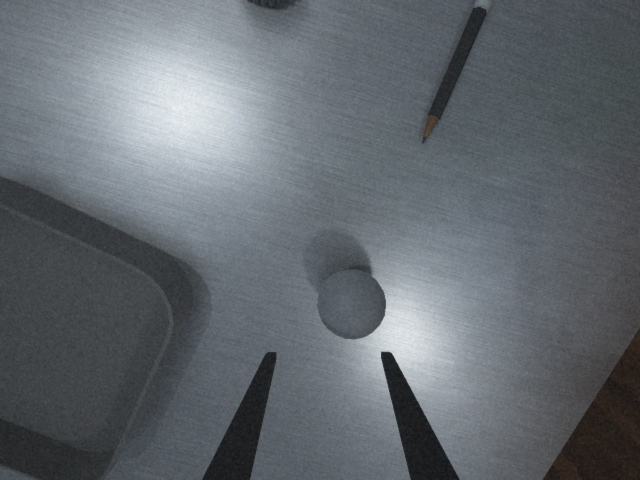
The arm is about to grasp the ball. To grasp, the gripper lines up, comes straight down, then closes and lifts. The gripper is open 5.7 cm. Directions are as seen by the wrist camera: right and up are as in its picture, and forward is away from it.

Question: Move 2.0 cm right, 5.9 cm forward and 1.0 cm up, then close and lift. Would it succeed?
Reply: Yes

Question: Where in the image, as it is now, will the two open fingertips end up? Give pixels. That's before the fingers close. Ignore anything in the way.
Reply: (314, 310) and (391, 310)

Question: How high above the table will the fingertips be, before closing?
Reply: 3.1 cm

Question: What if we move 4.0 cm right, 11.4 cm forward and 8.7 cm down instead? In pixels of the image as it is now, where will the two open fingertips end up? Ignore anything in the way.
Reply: (337, 403) and (399, 403)

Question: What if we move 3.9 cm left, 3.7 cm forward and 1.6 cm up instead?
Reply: (225, 310) and (311, 310)

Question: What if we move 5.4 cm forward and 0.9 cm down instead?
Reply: (287, 339) and (366, 339)

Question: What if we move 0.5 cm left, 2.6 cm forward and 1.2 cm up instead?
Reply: (274, 319) and (365, 319)

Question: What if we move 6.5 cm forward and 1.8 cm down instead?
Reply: (288, 346) and (363, 345)

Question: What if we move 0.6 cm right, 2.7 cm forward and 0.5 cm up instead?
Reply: (292, 330) and (382, 329)

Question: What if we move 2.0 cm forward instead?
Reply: (281, 342) and (374, 342)
